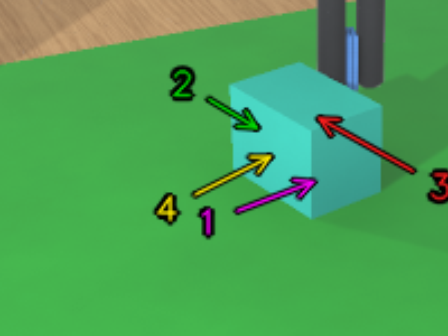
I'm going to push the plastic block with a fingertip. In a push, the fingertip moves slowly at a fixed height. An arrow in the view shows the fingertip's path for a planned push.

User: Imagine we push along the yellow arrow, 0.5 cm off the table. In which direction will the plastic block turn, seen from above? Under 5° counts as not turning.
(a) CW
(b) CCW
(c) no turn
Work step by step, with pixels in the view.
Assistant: The push goes from (195, 194) to (269, 156).
In the view, it goes mostly right.
The center of mass is at (305, 138). Projected to the push's height, it's at (305, 170).
The push's line passes above the center of mass.
Pushing right, above the center of mass, turns it clockwise.
Answer: a
